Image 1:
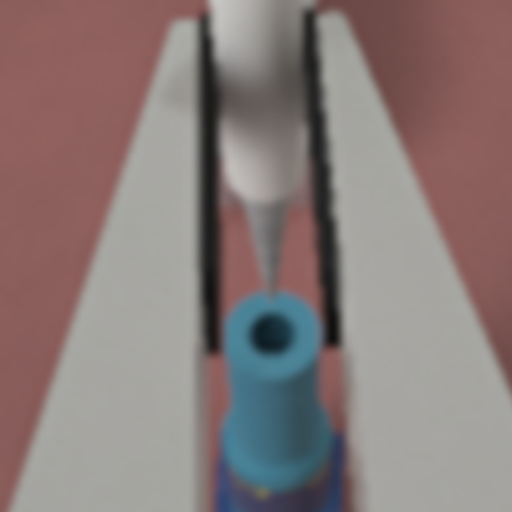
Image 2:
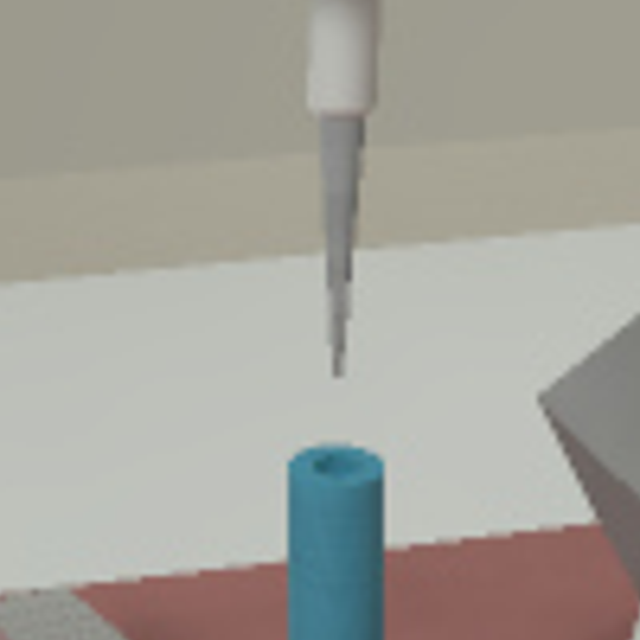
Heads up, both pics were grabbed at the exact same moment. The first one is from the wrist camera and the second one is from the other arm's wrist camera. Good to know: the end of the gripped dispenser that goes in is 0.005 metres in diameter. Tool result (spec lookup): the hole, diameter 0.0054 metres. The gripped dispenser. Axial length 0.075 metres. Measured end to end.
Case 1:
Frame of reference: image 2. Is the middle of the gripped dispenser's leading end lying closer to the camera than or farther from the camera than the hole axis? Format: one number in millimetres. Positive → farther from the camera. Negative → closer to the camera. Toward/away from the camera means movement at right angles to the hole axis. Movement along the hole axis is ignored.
0
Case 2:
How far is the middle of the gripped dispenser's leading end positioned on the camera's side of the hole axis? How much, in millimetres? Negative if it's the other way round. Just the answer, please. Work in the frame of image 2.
0
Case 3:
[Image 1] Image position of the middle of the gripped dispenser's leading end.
(271, 296)
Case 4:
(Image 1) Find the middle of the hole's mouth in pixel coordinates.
(272, 334)
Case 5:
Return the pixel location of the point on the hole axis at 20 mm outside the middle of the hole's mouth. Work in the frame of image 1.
(268, 262)
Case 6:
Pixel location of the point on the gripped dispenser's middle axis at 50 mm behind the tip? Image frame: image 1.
(259, 64)
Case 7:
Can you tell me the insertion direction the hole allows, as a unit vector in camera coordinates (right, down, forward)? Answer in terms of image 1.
[0.03, 0.59, 0.81]
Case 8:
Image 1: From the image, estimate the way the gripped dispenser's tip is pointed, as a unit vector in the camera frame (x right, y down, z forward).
[0.03, 0.59, 0.81]
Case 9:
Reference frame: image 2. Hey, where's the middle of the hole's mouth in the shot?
(336, 465)
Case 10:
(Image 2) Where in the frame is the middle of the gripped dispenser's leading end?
(337, 375)
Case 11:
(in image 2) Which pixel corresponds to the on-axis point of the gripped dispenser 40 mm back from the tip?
(345, 16)
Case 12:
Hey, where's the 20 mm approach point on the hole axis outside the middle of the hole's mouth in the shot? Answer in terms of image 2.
(338, 295)
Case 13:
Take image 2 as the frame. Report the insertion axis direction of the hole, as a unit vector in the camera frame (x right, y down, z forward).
[-0.08, 0.94, 0.34]
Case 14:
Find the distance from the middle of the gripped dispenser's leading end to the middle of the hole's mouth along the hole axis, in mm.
11 mm
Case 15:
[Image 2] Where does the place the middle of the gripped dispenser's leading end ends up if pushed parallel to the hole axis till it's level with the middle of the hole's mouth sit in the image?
(336, 464)
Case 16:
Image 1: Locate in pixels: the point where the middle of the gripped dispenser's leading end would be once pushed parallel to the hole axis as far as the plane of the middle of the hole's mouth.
(273, 332)
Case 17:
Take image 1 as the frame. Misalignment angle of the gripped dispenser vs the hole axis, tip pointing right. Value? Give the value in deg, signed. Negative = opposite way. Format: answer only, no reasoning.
0.1
